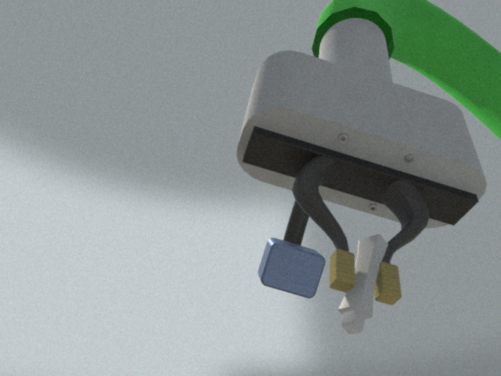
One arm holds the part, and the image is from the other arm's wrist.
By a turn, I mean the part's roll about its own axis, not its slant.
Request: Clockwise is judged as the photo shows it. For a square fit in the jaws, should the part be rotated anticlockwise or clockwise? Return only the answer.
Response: Anticlockwise
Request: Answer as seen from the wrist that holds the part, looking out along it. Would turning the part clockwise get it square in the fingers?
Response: Yes
